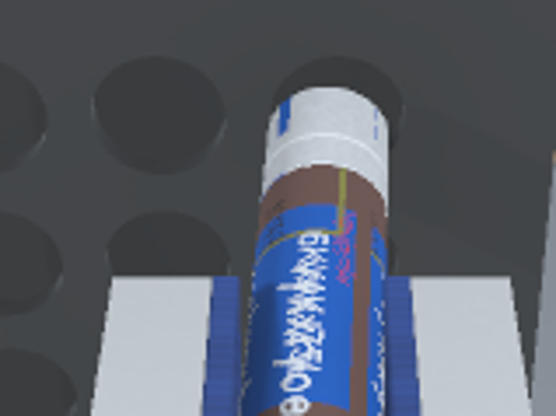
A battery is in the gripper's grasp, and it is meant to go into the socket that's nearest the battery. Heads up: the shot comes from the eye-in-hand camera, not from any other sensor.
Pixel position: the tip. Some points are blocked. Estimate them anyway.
[328, 134]
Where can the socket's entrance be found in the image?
[337, 116]
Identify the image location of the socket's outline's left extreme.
[270, 118]
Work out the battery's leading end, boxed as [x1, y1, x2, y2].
[271, 86, 386, 180]
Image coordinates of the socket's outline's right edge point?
[404, 115]
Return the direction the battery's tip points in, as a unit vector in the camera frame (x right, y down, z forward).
[0.04, -0.69, 0.73]
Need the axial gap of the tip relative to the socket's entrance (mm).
2.4
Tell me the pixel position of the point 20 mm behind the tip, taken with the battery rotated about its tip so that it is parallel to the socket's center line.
[330, 263]
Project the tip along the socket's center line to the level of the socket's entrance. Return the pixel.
[328, 120]
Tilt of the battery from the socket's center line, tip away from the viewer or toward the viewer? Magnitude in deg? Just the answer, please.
6° toward
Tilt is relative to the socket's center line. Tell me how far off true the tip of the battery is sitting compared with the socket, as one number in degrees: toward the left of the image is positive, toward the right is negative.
-3°
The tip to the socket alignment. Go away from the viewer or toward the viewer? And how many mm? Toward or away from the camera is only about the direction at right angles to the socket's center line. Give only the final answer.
0.4 mm toward
